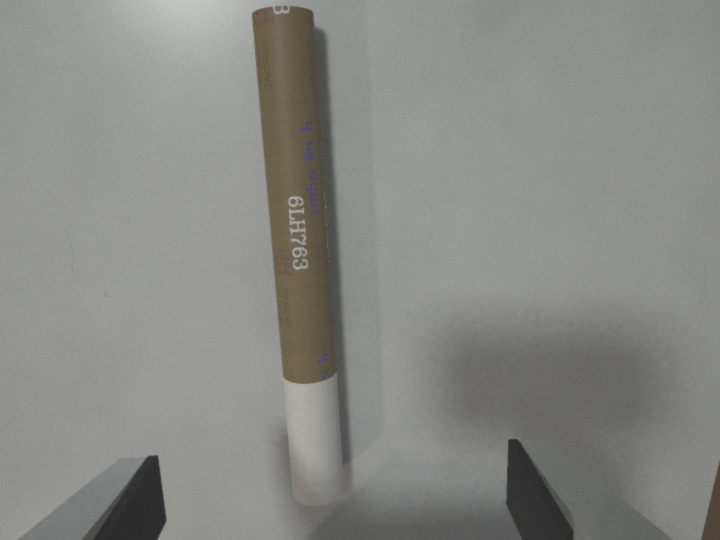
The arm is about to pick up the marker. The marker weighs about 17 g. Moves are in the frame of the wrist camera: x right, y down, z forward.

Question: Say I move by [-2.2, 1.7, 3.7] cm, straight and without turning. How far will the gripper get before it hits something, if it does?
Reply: All the way

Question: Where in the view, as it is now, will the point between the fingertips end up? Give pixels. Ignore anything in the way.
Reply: [261, 485]

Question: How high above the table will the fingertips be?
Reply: 3.0 cm
